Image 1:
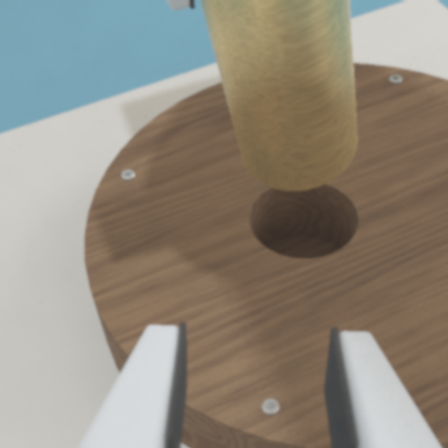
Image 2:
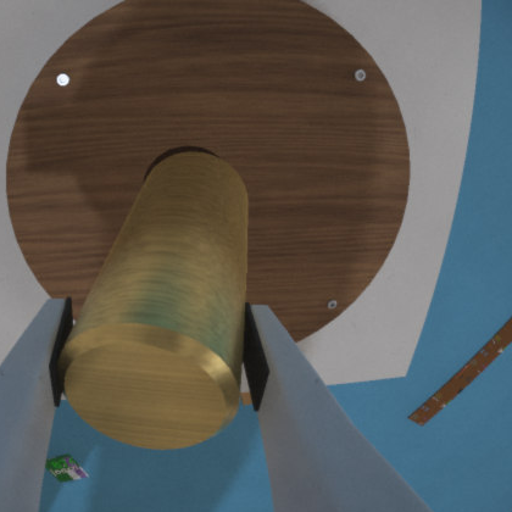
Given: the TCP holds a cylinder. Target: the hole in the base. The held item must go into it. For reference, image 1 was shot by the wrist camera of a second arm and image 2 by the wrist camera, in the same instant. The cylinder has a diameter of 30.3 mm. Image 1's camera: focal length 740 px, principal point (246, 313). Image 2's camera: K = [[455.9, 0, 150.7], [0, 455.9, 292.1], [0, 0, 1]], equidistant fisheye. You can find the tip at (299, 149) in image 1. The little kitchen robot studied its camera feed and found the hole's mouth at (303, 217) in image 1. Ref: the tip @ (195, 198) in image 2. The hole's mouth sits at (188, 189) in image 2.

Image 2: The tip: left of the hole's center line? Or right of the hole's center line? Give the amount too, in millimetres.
1.6 mm right
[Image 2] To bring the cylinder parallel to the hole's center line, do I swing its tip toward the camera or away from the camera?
Away
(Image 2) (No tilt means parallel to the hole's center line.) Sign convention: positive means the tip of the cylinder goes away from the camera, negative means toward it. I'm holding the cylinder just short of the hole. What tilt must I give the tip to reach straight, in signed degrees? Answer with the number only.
2
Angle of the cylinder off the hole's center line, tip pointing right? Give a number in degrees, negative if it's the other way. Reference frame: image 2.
12
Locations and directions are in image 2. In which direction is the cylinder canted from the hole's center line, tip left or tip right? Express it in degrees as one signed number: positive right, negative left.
12
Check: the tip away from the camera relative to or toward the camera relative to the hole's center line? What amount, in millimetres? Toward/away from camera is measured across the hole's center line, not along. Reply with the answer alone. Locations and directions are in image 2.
4.5 mm toward
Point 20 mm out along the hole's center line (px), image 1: (306, 163)
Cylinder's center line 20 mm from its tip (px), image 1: (290, 93)
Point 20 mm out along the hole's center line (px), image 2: (192, 212)
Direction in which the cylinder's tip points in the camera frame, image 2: [0.19, -0.60, 0.78]
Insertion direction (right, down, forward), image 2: [0.00, -0.54, 0.84]
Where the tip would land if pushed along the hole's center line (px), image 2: (189, 176)
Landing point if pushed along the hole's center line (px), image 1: (297, 206)
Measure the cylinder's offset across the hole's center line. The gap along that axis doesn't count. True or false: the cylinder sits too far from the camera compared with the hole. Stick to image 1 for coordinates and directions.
True
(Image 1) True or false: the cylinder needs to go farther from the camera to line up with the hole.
False
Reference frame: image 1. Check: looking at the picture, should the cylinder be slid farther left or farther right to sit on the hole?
Farther right
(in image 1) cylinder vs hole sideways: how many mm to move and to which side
1.8 mm, right
